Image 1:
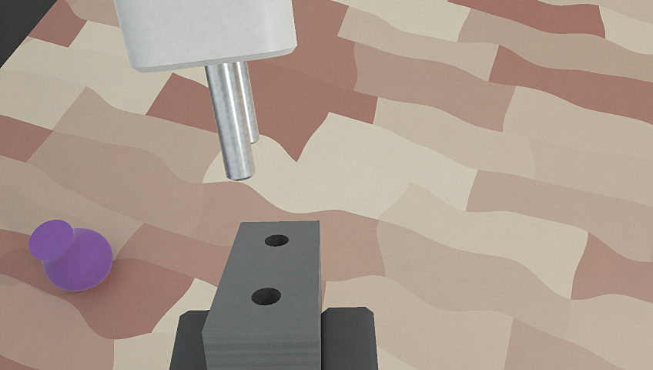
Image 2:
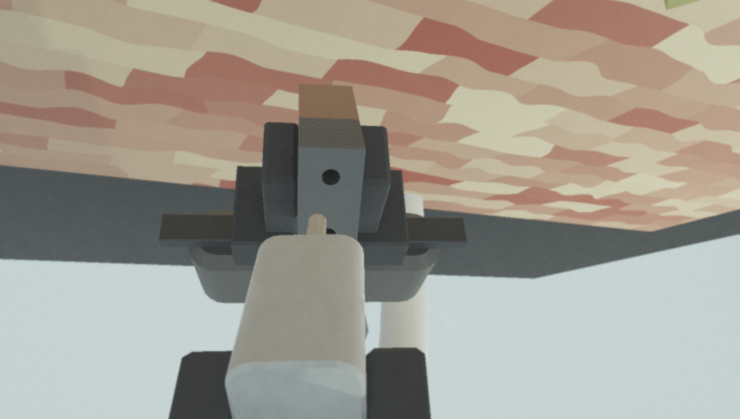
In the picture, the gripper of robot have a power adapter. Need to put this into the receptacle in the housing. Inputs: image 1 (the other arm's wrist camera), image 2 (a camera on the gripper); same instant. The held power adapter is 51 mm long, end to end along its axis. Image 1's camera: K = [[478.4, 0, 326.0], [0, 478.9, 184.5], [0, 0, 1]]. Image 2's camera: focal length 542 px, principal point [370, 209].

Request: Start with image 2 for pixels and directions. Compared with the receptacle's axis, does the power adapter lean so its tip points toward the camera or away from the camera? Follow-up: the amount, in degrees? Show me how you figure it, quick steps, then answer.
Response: Tip at [319, 253]
30 mm back along its center line: [310, 346]
If it were straight, that would be at [324, 348]
The difference has a component of 2.5 px toward the camera
At about 3.56 px/mm, that's 2.5 / 3.56 = 0.7 mm
Its tail end leans asin(0.7 / 30) = 1° that way, so its tip points away from the camera
Answer: away, 1°

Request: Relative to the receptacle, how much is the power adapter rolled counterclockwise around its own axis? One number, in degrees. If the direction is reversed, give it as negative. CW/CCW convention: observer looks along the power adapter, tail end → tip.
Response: 5

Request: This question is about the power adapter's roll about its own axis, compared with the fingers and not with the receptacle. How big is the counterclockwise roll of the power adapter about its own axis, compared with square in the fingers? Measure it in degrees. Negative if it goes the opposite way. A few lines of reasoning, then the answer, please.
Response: Across its tip, its midline runs from [311, 253] to [328, 253]
Square in the fingers, that would run from [311, 253] to [328, 253]
So it's rolled about 0°
Answer: 0

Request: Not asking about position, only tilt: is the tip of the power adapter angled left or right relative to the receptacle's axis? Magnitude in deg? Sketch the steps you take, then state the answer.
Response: Tip at [319, 253]
30 mm back along its center line: [310, 346]
If it were straight, that would be at [324, 348]
The difference has a component of 13.5 px left
At about 5.15 px/mm, that's 13.5 / 5.15 = 2.6 mm
Its tail end leans asin(2.6 / 30) = 5° that way, so its tip points right
Answer: right, 5°
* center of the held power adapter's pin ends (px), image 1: [245, 157]
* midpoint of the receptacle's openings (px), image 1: [272, 265]
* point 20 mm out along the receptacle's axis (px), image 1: [264, 162]
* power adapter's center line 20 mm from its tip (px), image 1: [222, 33]
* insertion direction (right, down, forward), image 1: [0.02, 0.93, 0.38]
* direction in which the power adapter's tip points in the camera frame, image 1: [0.11, 0.93, 0.36]
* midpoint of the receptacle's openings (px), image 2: [329, 207]
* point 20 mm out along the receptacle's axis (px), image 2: [332, 252]
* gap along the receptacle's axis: 20.8 mm
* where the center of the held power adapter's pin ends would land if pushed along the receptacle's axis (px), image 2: [317, 206]
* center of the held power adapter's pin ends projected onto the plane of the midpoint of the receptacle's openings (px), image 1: [254, 265]

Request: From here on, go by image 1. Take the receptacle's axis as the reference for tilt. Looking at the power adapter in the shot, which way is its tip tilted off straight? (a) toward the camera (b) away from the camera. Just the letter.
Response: a

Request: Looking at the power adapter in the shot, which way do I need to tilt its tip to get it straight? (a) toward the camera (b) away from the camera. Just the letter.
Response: b
